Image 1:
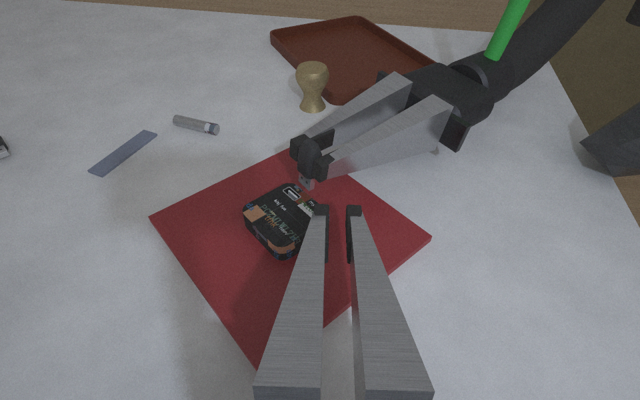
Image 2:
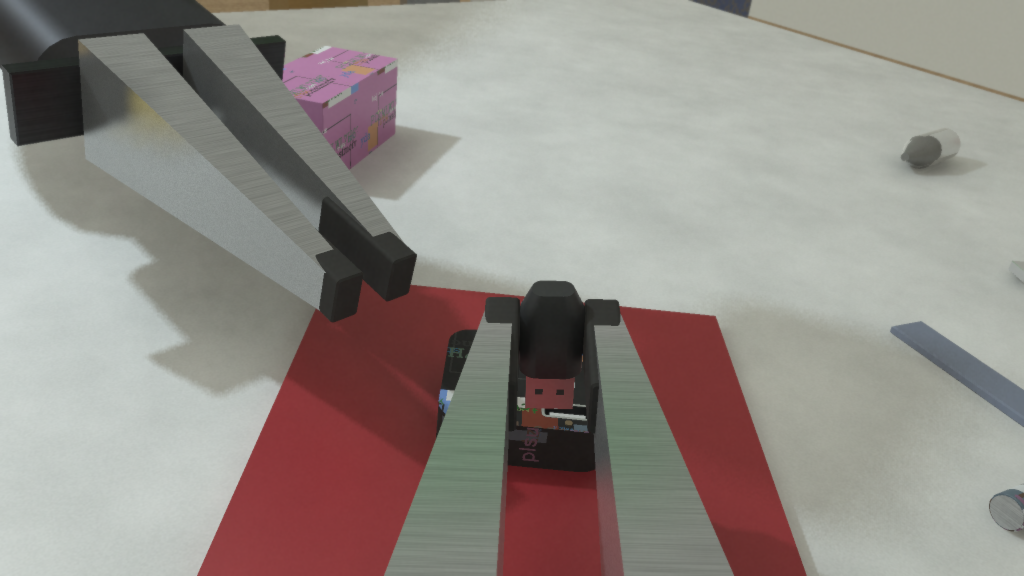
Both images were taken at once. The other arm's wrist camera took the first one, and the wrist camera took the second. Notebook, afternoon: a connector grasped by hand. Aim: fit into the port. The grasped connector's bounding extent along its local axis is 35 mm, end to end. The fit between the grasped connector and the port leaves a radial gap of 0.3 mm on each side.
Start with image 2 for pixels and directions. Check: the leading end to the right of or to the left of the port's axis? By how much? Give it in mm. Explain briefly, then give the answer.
Leading end at (548, 403), port at (567, 411)
Gap along the axis ≈ 8.0 mm
Pushed straight in, it lands at (544, 427)
Its miss has a component of 20.0 px to the left
Scale that way ≈ 3.81 px/mm
Offset = 20.0 / 3.81 = 5.2 mm
Answer: 5.2 mm left

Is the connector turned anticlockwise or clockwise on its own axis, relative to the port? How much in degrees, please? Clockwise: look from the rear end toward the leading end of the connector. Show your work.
Across its leading end, its midline runs from (525, 402) to (572, 403)
Matched to the port, that would run from (525, 402) to (572, 403)
So it's rolled about 0°
Answer: 0°

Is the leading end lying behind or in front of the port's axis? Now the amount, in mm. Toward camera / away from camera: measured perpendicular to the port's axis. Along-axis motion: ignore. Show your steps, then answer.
Image 2: leading end at (548, 403), port at (567, 411)
Image 1: leading end at (306, 184), port at (291, 193)
Let g be the gap along the axis, d the offset away from image 2's camera, and s the offset to the right in image 2
s ≈ -5.2 mm
In image 2 it looks 1.1 mm out along the axis: 0.8 g + 0.6 d + 0.01 s = 1.1
In image 1 it looks 10.1 mm across the axis (right is positive): -0.88 d - 0.47 s = 10.1
Solving: g = 8.0 mm, d = -8.7 mm
Answer: 8.7 mm in front

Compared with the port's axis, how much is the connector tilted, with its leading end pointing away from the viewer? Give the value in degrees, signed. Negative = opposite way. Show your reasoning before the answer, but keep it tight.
Leading end at (548, 403)
30 mm back along its center line: (552, 306)
If it were straight, that would be at (564, 302)
The difference has a component of 5.0 px toward the viewer
At about 2.13 px/mm, that's 5.0 / 2.13 = 2.3 mm
Its rear end leans asin(2.3 / 30) = 4° that way, so its leading end points away from the viewer
Answer: +4

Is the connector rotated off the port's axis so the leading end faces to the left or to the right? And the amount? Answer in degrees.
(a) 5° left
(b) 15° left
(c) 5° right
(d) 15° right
c

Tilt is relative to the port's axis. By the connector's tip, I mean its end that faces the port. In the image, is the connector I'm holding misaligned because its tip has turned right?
Yes
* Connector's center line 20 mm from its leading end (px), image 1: (308, 162)
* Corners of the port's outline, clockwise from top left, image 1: (283, 190), (289, 187), (300, 196), (294, 200)
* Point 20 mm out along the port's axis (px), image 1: (290, 171)
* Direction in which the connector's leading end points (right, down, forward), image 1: [-0.12, 0.68, 0.72]
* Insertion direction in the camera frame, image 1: [0.00, 0.71, 0.70]
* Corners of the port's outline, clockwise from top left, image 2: (544, 403), (590, 407), (591, 419), (544, 414)
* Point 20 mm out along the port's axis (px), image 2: (578, 349)
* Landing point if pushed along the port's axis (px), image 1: (306, 193)

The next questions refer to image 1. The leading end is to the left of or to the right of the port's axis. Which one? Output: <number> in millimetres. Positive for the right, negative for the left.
+10.1

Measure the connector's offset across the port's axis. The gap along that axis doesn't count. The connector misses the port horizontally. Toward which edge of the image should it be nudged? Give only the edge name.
left
